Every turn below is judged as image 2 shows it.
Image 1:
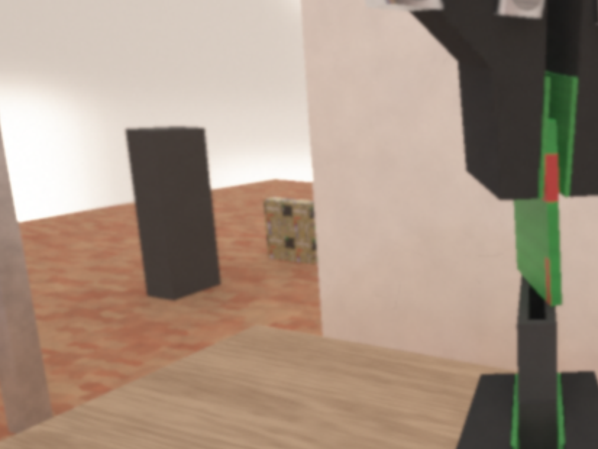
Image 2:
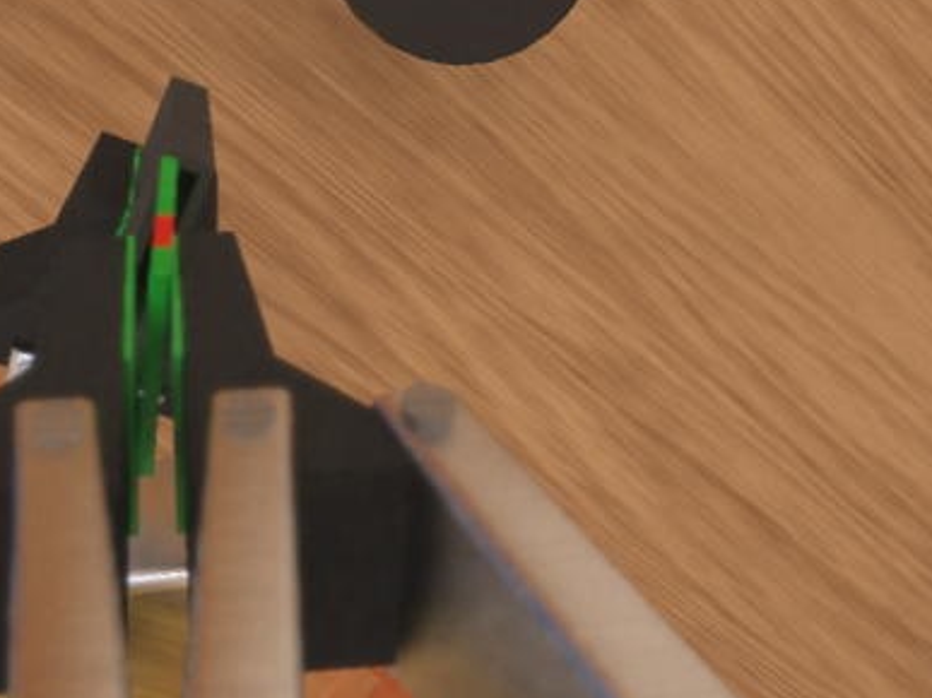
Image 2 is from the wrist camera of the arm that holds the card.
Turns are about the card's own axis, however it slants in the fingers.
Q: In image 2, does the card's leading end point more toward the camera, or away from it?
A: Away
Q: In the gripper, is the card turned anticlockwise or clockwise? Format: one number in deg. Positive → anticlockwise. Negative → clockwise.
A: -5.4
